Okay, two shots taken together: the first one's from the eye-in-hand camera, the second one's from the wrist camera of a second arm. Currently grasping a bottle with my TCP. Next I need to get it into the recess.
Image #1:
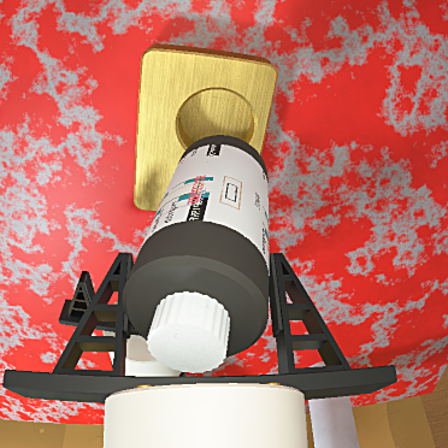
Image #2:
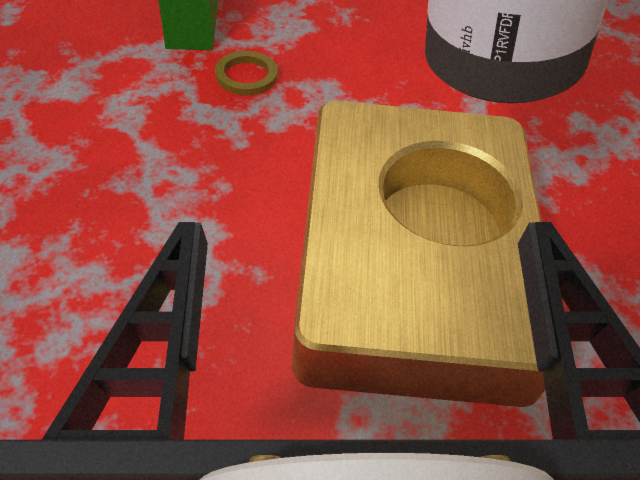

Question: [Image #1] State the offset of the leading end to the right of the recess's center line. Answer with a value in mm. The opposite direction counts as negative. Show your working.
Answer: Leading end at (222, 175), recess at (216, 126)
Gap along the axis ≈ 60.3 mm
Pushed straight in, it lands at (218, 134)
Its miss has a component of 1.7 px to the right
Scale that way ≈ 1.57 px/mm
Offset = 1.7 / 1.57 = 1.1 mm
Answer: 1.1

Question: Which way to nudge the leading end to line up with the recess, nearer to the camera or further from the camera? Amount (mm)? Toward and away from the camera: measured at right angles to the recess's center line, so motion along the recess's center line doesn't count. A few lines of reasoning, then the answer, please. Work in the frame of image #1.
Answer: Image #1: leading end at (222, 175), recess at (216, 126)
Image #2: leading end at (504, 57), recess at (450, 189)
Let g be the gap along the axis, d the offset away from image #1's camera, and s the offset to the right in image #1
s ≈ 1.1 mm
In image #1 it looks 24.9 mm out along the axis: 0.33 g + 0.94 d - 0.01 s = 24.9
In image #2 it looks 40.6 mm out along the axis: 0.72 g - 0.61 d + 0.32 s = 40.6
Solving: g = 60.4 mm, d = 5.3 mm
Answer: Nearer, 5.3 mm

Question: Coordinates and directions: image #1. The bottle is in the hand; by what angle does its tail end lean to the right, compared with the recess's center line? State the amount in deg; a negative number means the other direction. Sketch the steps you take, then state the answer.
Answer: Leading end at (222, 175)
50 mm back along its center line: (211, 231)
If it were straight, that would be at (226, 233)
The difference has a component of 15.2 px to the left
At about 2.53 px/mm, that's 15.2 / 2.53 = 6.0 mm
Its tail end leans asin(6.0 / 50) = 7° that way, so its leading end points to the right
Answer: -7

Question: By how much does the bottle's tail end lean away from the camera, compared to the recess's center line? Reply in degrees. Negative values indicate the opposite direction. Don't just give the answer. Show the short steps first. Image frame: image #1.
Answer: Leading end at (222, 175)
50 mm back along its center line: (211, 231)
If it were straight, that would be at (226, 233)
The difference has a component of 2.1 px nearer to the camera
At about 2.07 px/mm, that's 2.1 / 2.07 = 1.0 mm
Its tail end leans asin(1.0 / 50) = 1° that way, so its leading end points further from the camera
Answer: -1
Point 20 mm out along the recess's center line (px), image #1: (217, 137)
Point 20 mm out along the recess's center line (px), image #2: (463, 149)
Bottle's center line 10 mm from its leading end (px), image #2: (509, 26)
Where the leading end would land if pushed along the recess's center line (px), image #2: (457, 199)
